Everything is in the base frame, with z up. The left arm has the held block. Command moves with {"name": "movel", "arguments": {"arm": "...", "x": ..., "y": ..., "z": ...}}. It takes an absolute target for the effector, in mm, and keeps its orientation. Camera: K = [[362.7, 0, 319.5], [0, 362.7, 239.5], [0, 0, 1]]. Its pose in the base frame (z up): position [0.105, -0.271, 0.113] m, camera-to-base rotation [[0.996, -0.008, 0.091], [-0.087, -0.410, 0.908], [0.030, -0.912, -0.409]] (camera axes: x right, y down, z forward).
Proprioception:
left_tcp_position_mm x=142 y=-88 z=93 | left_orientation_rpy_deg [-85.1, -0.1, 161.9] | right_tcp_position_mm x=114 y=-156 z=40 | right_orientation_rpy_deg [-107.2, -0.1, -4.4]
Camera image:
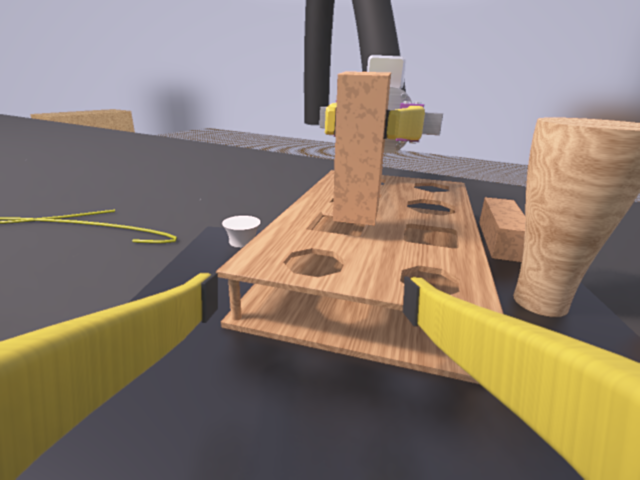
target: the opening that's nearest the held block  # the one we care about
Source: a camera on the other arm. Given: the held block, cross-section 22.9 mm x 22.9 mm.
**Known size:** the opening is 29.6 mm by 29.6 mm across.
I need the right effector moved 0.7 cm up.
{"name": "movel", "arguments": {"arm": "right", "x": 114, "y": -156, "z": 47}}
